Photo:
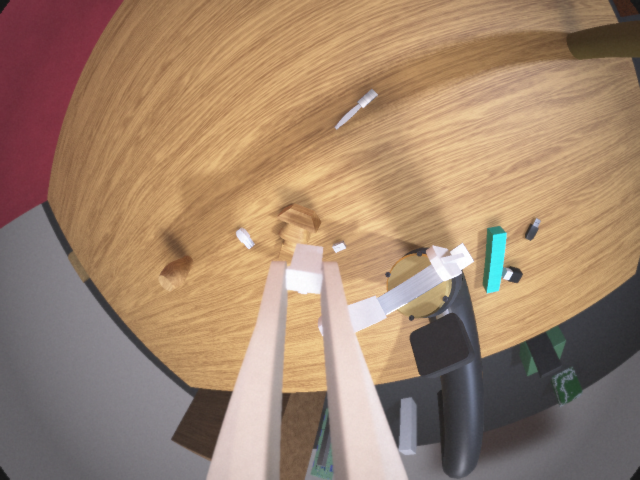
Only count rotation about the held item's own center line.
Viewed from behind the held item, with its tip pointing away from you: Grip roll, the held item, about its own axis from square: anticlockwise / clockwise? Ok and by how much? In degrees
4° clockwise

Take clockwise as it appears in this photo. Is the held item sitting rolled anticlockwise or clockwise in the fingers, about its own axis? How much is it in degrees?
4° clockwise

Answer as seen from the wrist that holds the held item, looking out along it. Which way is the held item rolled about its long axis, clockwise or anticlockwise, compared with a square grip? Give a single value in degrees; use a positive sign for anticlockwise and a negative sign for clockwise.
-4
